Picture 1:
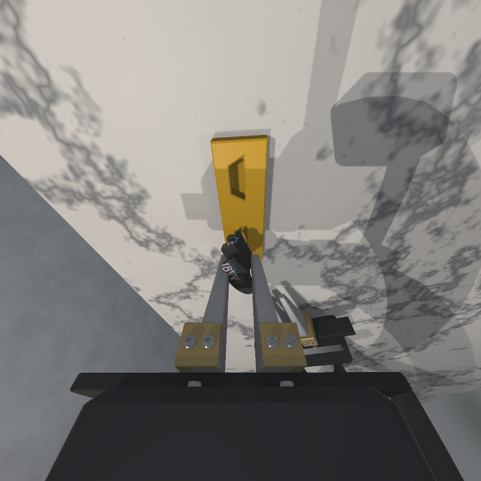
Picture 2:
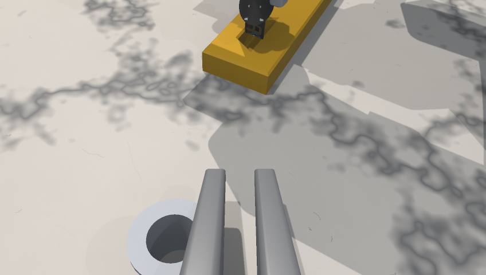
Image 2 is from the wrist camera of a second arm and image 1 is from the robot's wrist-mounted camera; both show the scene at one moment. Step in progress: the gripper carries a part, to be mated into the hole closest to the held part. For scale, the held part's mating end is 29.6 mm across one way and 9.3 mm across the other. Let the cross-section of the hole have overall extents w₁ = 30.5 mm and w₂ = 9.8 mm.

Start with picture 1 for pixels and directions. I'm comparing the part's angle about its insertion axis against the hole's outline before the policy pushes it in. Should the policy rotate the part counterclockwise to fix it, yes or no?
No.
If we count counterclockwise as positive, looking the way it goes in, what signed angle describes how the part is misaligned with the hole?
21°
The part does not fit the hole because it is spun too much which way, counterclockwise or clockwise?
counterclockwise
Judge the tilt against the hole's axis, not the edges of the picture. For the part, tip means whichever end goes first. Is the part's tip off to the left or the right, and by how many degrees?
The right, 3°
